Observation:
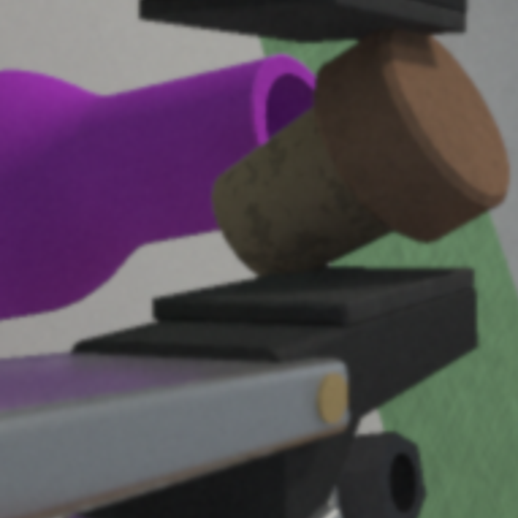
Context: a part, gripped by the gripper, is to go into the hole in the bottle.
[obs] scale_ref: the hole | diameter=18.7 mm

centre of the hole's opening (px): (300, 133)
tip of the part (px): (260, 227)
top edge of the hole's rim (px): (287, 73)
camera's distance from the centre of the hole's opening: 17.1 cm
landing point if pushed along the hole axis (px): (222, 234)
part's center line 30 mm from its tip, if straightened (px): (473, 187)
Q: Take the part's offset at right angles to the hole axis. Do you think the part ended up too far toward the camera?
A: Yes
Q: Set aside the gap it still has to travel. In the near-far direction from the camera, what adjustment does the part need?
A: Move it farther from the camera.
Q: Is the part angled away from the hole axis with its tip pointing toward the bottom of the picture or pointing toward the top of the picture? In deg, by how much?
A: down, 18.4°
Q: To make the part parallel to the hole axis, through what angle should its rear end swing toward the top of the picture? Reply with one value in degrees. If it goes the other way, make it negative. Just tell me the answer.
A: -18.4
